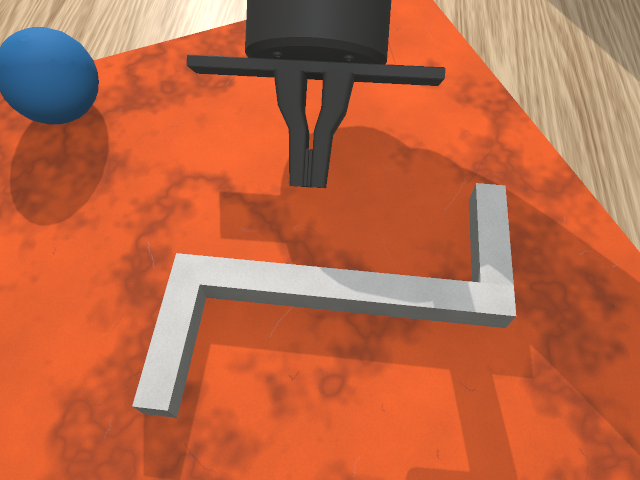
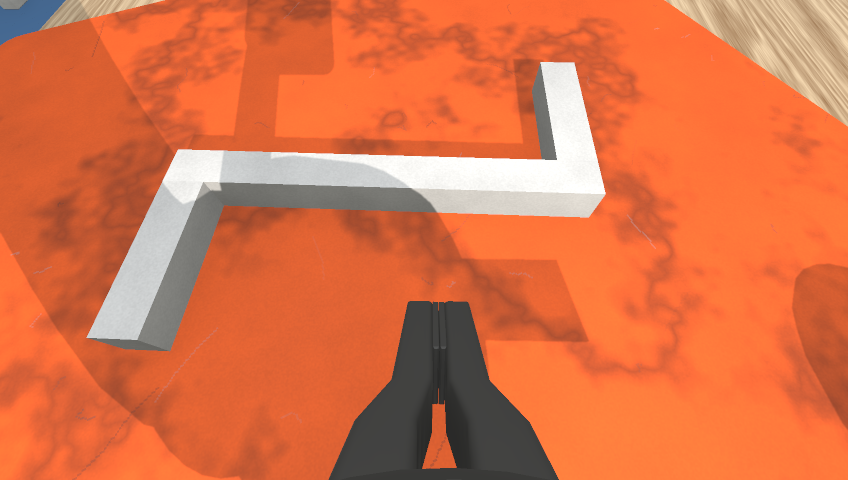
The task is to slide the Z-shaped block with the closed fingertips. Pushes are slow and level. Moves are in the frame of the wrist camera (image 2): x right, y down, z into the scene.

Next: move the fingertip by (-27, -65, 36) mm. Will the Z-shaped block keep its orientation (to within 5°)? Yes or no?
Yes
